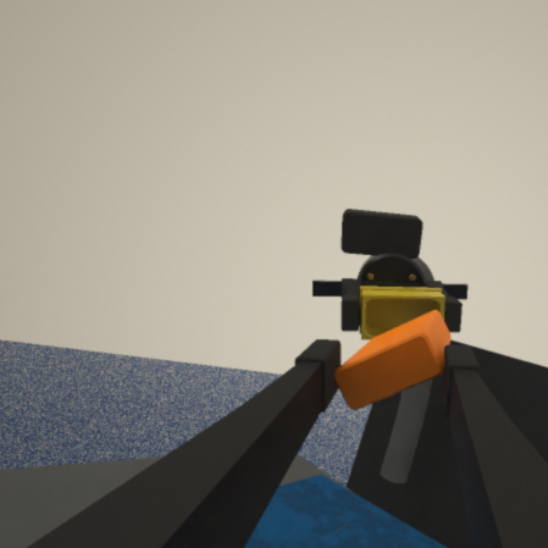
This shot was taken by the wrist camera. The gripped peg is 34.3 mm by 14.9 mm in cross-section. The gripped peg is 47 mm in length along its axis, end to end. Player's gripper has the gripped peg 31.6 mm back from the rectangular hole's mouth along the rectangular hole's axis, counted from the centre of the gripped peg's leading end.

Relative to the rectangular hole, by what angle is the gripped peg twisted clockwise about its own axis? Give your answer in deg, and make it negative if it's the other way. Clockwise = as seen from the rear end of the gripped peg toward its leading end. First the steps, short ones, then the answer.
Across its leading end, its midline runs from (403, 325) to (416, 352)
Matched to the rectangular hole, that would run from (410, 324) to (409, 353)
So it's rolled about 29° counterclockwise
So: -29
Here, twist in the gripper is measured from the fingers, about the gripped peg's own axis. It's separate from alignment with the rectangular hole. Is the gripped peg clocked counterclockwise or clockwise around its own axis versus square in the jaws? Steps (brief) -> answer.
Across its leading end, its midline runs from (403, 325) to (416, 352)
Square in the fingers, that would run from (410, 324) to (409, 353)
So it's rolled about 28° counterclockwise
So: counterclockwise
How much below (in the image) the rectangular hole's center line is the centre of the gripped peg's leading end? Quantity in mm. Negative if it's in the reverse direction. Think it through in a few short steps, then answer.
Leading end at (410, 339), rectangular hole at (403, 318)
Gap along the axis ≈ 31.6 mm
Pushed straight in, it lands at (403, 323)
Its miss has a component of 4.6 px down in the image
Scale that way ≈ 1.87 px/mm
Offset = 4.6 / 1.87 = 2.5 mm
So: 2.5
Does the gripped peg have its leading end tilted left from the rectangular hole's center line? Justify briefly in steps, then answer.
Leading end at (410, 339)
30 mm back along its center line: (396, 358)
If it were straight, that would be at (418, 361)
The difference has a component of 22.2 px left
At about 2.77 px/mm, that's 22.2 / 2.77 = 8.0 mm
Its rear end leans asin(8.0 / 30) = 15° that way, so its leading end points right
So: no
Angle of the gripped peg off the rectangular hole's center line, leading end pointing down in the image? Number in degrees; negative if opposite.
2
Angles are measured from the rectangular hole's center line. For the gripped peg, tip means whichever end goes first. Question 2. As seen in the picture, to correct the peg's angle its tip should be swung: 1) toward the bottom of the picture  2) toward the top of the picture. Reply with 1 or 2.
2
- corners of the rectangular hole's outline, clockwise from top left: (365, 299), (441, 300), (439, 337), (365, 336)
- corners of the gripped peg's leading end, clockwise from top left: (371, 340), (437, 310), (450, 338), (384, 366)
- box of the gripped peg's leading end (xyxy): [371, 310, 450, 366]
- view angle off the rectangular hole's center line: 13°
